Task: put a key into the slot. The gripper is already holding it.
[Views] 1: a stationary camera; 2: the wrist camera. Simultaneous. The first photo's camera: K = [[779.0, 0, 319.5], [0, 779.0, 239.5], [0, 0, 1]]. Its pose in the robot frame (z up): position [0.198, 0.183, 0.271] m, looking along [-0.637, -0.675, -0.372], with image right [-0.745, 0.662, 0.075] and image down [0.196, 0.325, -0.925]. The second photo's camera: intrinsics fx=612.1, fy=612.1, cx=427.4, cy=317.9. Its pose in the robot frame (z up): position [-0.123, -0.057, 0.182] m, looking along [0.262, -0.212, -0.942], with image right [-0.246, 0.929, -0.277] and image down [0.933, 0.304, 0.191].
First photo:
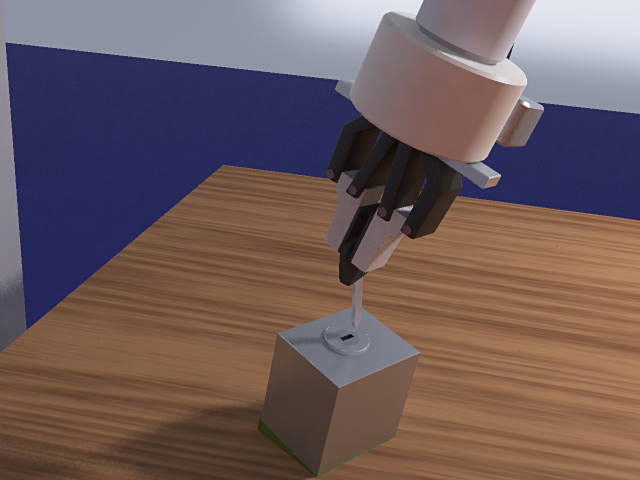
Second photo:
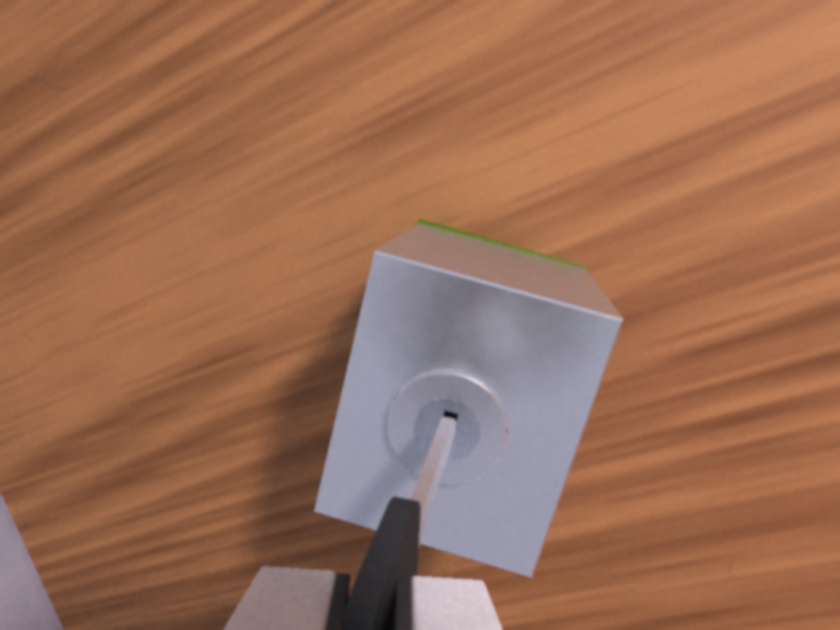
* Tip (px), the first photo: [355, 325]
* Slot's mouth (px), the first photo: [347, 337]
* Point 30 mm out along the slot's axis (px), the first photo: [358, 291]
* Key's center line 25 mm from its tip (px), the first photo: [356, 288]
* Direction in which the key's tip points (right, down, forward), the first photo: [0.00, 0.83, 0.55]
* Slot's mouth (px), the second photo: [446, 430]
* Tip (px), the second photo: [449, 426]
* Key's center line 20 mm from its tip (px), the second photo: [425, 493]
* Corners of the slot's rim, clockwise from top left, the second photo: [444, 409], [458, 413], [448, 450], [434, 446]
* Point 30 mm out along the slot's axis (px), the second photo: [427, 509]
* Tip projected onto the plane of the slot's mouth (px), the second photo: [452, 413]
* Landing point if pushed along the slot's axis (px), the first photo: [352, 335]
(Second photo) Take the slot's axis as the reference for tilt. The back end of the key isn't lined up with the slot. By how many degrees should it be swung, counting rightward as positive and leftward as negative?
+4°
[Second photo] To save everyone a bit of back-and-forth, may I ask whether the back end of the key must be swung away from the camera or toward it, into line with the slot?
Toward
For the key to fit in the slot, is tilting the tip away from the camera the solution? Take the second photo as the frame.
Yes
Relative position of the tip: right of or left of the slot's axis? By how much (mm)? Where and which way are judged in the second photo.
0.4 mm right
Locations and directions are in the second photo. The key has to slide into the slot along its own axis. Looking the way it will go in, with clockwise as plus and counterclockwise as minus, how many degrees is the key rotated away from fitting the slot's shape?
-9°
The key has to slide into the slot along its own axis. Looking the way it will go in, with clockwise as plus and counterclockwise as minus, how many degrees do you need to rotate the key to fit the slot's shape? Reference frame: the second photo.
+9°
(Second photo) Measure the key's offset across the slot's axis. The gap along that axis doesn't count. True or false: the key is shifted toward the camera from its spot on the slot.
True
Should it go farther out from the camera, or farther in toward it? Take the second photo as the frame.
Farther out from the camera, 4.0 mm.
